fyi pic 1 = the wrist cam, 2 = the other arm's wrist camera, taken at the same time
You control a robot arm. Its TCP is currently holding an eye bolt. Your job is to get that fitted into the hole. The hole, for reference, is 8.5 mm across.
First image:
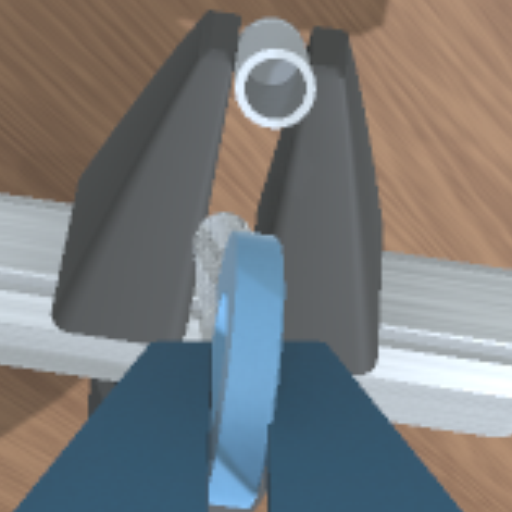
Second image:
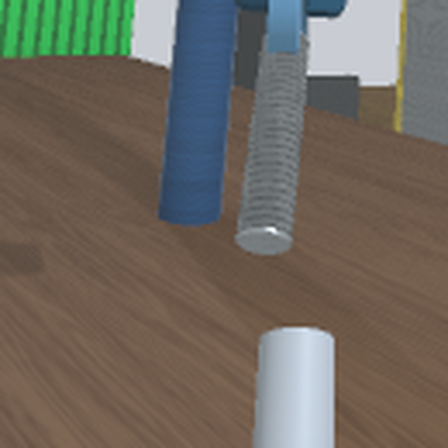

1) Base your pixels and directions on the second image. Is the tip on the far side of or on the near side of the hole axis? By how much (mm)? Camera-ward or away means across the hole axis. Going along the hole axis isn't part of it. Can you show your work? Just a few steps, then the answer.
The second image: tip at (263, 243), hole at (297, 340)
The first image: tip at (223, 239), hole at (275, 88)
Let g be the gap along the axis, d the offset away from the second image's camera, and s the offset to the right in the second image
s ≈ -5.4 mm
In the second image it looks 11.2 mm out along the axis: 0.96 g - 0.28 d - 0.01 s = 11.2
In the first image it looks 19.0 mm out along the axis: 0.21 g - 0.95 d + 0.21 s = 19.0
Solving: g = 5.8 mm, d = -19.9 mm
Answer: 19.9 mm to the near side
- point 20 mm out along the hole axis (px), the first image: (280, 123)
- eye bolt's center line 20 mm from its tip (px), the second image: (278, 109)
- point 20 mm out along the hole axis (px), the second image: (301, 203)
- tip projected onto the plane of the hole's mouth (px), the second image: (260, 290)
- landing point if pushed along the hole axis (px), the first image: (223, 225)
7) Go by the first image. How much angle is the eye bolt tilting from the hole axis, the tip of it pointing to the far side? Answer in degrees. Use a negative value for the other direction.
1
